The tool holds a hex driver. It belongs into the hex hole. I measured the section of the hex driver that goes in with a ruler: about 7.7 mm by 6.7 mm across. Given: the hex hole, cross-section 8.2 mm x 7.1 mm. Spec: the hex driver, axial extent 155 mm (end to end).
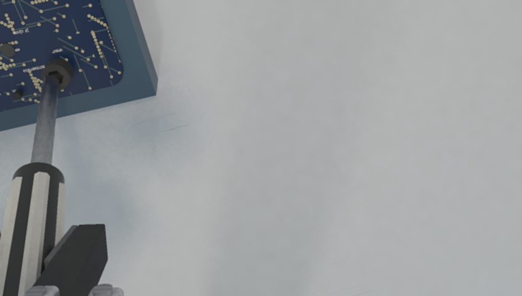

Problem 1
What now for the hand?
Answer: Tilt the hex driver's rear end 8.1° left and 7.3° up in the image, pivoting on its tip. Twist it 11.5° counterclockwise, as seen from its rear end. Move the hex driver 1.7 mm right and 0.6 mm up in the image. Then slide it straight in.
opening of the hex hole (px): (55,77)
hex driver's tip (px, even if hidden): (51,80)
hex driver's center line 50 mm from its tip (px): (44,135)
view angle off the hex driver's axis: 28.1°
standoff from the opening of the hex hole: 2.0 mm
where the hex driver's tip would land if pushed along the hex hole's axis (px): (52,79)
